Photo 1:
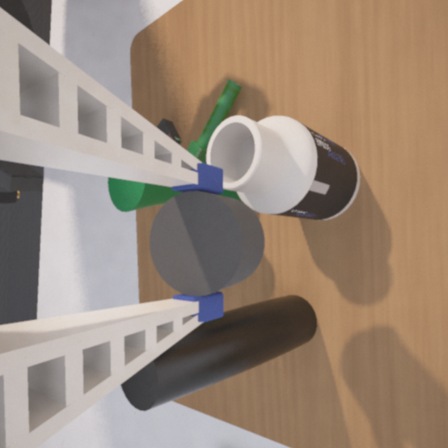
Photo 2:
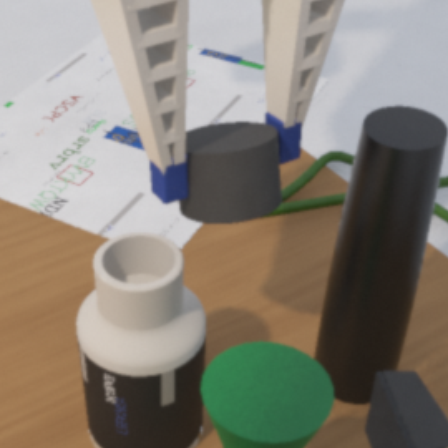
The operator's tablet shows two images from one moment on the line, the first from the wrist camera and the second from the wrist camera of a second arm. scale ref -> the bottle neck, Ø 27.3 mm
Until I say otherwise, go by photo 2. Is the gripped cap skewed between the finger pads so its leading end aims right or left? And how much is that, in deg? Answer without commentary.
left, 2°

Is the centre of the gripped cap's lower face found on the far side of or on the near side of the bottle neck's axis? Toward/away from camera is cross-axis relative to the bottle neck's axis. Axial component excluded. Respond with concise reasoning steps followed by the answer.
Photo 2: leading end at (230,204), bottle neck at (138,259)
Photo 1: leading end at (223,241), bottle neck at (231,152)
Let g be the gap along the axis, d the offset away from photo 2's camera, and s the offset to the right in photo 2
s ≈ 28.0 mm
In photo 2 it looks 15.7 mm out along the axis: 0.76 g + 0.65 d - 0.05 s = 15.7
In photo 1 it looks -6.0 mm out along the axis: 0.68 g - 0.73 d + 0.1 s = -6.0
Solving: g = 6.8 mm, d = 18.4 mm
Answer: far side

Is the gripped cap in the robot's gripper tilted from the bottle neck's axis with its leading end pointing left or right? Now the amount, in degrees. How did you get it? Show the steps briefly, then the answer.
Leading end at (230,204)
20 mm back along its center line: (224,142)
If it were straight, that would be at (233,150)
The difference has a component of 8.0 px left
At about 3.37 px/mm, that's 8.0 / 3.37 = 2.4 mm
Its rear end leans asin(2.4 / 20) = 7° that way, so its leading end points right
Answer: right, 7°

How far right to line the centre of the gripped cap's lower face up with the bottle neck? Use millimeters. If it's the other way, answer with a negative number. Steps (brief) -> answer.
Leading end at (230,204), bottle neck at (138,259)
Gap along the axis ≈ 6.6 mm
Pushed straight on, it lands at (229,221)
Its miss has a component of 90.7 px right
Scale that way ≈ 3.24 px/mm
Offset = 90.7 / 3.24 = 28.0 mm
Answer: -28.0

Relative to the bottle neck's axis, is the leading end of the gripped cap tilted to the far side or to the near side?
near side

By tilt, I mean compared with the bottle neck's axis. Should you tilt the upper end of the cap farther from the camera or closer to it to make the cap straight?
closer

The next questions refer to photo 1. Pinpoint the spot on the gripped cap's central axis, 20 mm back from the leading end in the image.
(196,243)

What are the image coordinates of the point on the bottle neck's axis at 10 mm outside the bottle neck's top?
(212,146)

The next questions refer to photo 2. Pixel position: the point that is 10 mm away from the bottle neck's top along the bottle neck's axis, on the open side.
(137,233)

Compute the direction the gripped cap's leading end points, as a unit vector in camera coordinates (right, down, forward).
[0.14, 0.89, 0.43]

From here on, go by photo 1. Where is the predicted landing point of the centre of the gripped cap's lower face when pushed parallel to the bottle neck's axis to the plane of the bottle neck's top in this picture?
(234,241)
